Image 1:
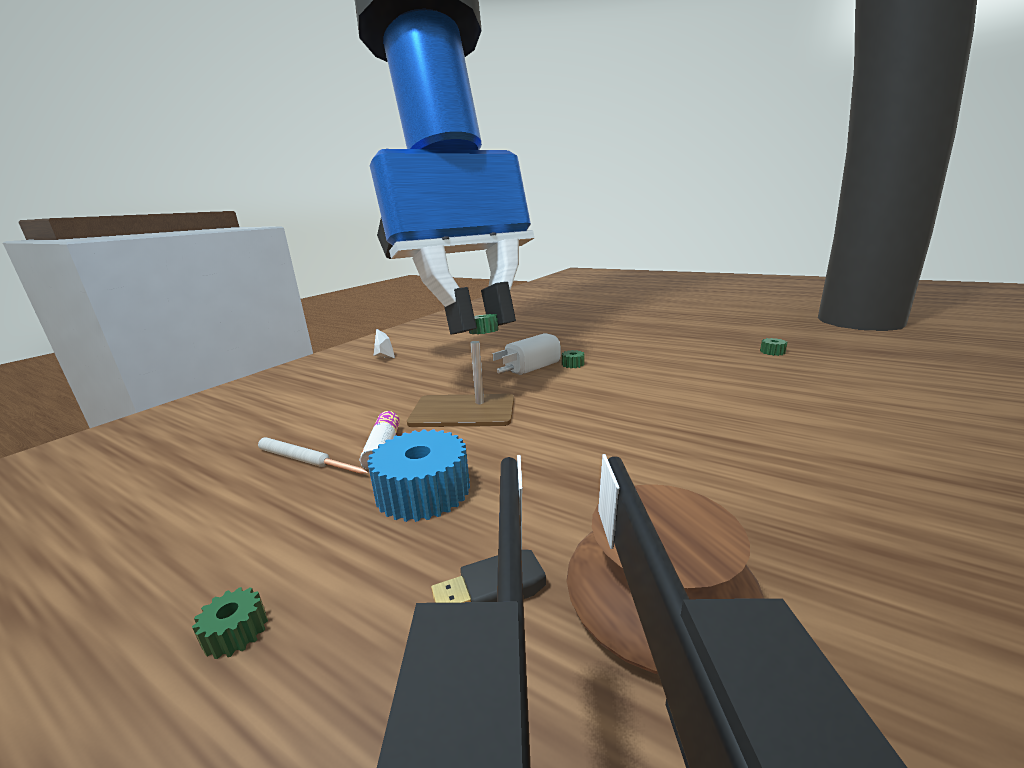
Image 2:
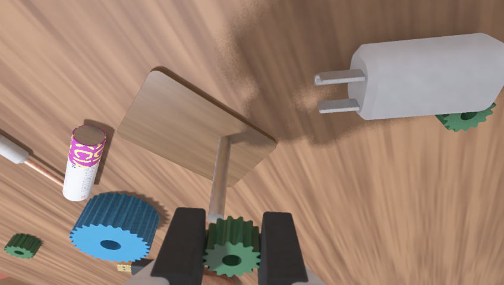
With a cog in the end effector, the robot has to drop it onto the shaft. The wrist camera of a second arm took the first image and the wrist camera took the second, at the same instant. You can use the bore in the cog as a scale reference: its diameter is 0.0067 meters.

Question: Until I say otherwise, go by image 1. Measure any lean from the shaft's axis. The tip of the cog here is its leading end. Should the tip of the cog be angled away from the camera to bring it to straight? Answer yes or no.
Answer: yes
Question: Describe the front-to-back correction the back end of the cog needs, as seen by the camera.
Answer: Leaning toward the camera
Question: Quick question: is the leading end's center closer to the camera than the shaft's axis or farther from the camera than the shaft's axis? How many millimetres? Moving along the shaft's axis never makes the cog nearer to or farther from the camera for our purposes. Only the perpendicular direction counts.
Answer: 2.7 mm farther
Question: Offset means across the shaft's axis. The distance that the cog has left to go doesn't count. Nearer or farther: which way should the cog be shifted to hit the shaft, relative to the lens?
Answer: Nearer
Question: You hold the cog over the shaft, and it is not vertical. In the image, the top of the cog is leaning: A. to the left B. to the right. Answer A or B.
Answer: A
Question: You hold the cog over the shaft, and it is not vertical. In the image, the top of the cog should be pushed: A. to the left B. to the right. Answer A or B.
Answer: B
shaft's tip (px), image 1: [475, 342]
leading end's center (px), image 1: [483, 331]
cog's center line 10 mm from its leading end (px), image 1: [482, 317]
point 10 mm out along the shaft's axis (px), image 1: [473, 327]
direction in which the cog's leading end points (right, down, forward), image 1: [0.10, 0.95, 0.28]
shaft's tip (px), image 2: [215, 218]
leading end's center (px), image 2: [233, 234]
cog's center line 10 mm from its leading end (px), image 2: [231, 259]
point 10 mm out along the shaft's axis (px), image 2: [212, 242]
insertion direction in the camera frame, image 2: [0.00, -0.66, 0.76]
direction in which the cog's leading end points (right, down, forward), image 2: [-0.01, -0.56, 0.83]
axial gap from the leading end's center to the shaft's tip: 6.2 mm
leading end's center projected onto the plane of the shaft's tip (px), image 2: [234, 219]
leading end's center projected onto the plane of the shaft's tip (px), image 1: [484, 340]
